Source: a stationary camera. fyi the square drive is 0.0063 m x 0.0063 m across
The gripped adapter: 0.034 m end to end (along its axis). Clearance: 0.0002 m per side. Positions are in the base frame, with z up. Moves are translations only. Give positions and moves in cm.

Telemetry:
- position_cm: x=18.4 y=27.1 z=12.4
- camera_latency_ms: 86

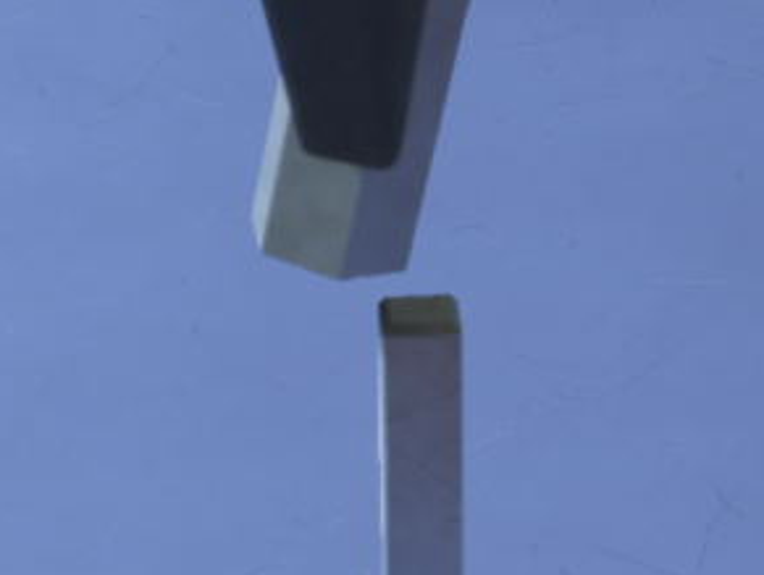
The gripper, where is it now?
x=18.4 y=27.1 z=12.4
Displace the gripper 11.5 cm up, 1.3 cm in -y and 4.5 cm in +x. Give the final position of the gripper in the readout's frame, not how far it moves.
x=22.9 y=25.8 z=23.9
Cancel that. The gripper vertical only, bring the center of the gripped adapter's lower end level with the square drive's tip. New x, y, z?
x=18.4 y=27.1 z=11.9
